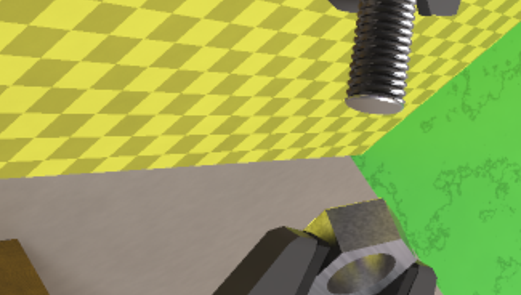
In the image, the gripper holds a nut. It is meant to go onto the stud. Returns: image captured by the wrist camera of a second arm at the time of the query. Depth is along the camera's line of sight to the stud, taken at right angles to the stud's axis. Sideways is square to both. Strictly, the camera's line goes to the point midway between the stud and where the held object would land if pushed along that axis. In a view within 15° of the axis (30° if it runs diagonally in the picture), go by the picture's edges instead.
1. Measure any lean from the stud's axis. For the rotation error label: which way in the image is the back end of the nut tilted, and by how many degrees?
Right, 24.2°
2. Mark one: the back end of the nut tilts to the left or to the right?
right
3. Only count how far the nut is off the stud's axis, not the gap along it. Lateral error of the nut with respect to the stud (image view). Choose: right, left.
Left
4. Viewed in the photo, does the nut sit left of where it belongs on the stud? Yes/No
Yes
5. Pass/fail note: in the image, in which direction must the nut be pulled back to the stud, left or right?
Right
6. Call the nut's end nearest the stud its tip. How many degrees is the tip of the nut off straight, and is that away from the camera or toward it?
23.8°, away from the camera
